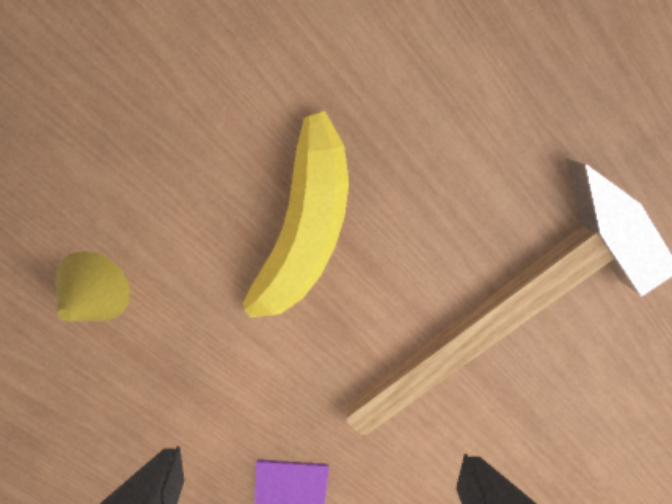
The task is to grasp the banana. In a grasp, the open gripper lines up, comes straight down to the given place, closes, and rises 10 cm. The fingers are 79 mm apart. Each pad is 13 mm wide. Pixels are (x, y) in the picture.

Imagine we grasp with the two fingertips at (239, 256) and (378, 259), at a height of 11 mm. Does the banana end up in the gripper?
Yes
